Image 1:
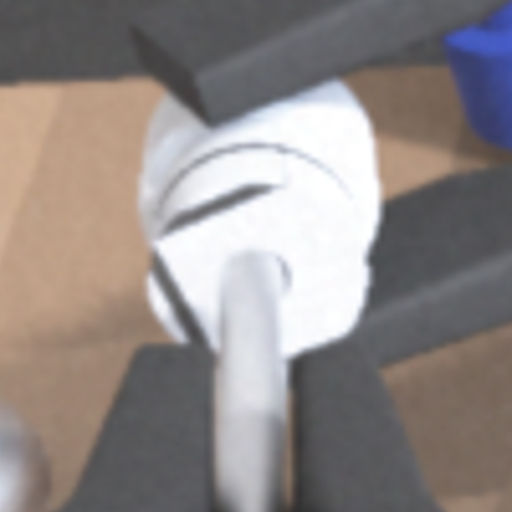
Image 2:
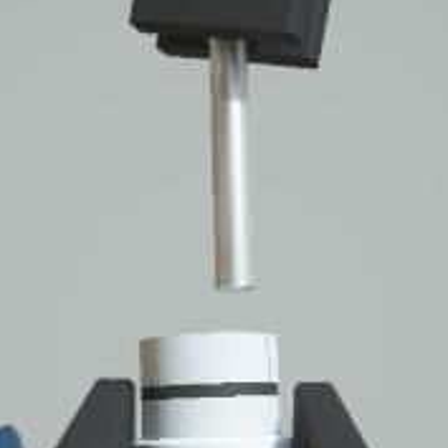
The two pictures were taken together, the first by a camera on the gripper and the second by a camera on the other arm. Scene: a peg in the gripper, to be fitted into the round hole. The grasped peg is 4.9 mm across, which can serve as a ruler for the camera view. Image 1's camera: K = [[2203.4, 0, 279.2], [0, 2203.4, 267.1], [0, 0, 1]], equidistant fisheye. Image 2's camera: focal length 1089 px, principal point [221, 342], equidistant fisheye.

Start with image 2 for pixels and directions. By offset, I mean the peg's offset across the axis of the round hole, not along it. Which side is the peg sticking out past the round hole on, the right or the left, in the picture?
right

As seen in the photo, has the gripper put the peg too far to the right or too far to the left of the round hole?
It has put it too far to the right.

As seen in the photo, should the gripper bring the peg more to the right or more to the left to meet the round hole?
It should bring it more to the left.
